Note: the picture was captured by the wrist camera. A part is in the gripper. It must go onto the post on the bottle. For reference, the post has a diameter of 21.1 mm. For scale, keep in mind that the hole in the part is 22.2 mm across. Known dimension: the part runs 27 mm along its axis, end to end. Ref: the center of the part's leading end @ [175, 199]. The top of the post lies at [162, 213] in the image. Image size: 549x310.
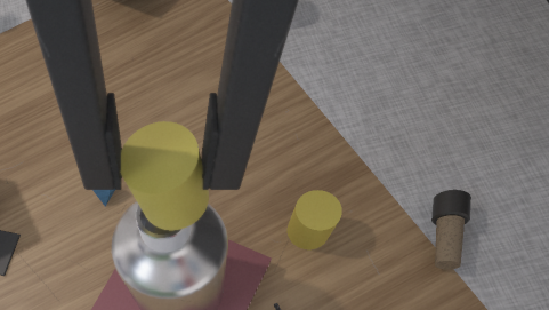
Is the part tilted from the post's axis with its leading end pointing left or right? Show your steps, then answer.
Leading end at [175, 199]
20 mm back along its center line: [163, 169]
If it were straight, that would be at [170, 167]
The difference has a component of 7.2 px left
At about 3.08 px/mm, that's 7.2 / 3.08 = 2.3 mm
Its top leans asin(2.3 / 20) = 7° that way, so its leading end points right
So: Right
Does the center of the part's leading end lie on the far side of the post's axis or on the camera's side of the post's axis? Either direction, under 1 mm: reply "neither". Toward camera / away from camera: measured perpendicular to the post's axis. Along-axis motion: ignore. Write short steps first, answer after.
Leading end at [175, 199], post at [162, 213]
Gap along the axis ≈ 6.0 mm
Pushed straight on, it lands at [176, 207]
Its miss has a component of 4.2 px away from the camera
Scale that way ≈ 2.32 px/mm
Offset = 4.2 / 2.32 = 1.8 mm
So: Far side
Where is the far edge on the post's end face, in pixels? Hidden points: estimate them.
[158, 191]
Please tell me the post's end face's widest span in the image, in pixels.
53 px
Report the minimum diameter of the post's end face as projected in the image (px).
47 px
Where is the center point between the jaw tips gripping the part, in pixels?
[162, 172]
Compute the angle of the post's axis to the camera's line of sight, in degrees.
29 degrees
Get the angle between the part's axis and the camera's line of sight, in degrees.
30 degrees
